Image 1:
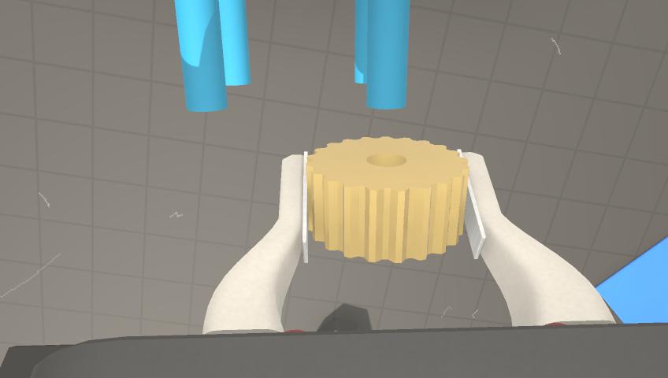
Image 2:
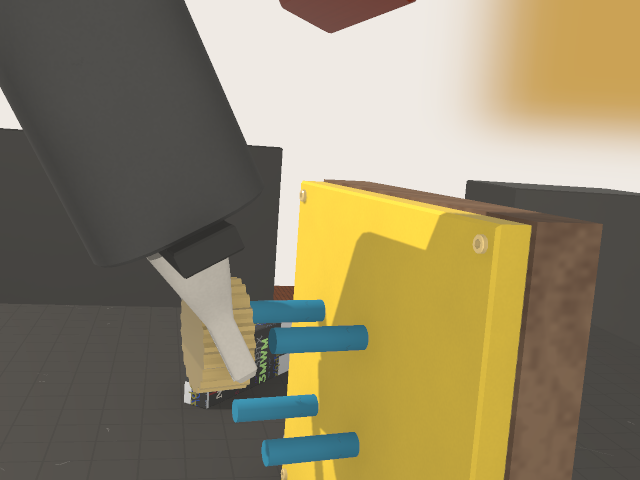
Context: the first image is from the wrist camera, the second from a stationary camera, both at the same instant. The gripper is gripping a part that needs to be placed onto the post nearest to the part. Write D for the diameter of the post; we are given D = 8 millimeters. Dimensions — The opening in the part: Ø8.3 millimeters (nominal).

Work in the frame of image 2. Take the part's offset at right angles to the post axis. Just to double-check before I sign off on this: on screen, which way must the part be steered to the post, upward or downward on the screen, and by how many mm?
Downward, 3 mm
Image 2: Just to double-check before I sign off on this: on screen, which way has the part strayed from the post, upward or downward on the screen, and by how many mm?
Upward, 3 mm
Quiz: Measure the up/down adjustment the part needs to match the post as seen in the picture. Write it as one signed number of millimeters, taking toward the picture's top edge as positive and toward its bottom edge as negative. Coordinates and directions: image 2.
-3 mm
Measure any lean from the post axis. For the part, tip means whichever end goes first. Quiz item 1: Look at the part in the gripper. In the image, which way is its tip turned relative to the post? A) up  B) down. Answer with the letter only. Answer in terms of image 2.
A
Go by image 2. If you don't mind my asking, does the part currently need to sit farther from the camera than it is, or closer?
farther
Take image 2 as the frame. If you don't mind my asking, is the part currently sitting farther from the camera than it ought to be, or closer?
closer
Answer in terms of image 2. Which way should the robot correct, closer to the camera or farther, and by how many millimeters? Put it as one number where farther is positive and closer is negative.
+1 mm
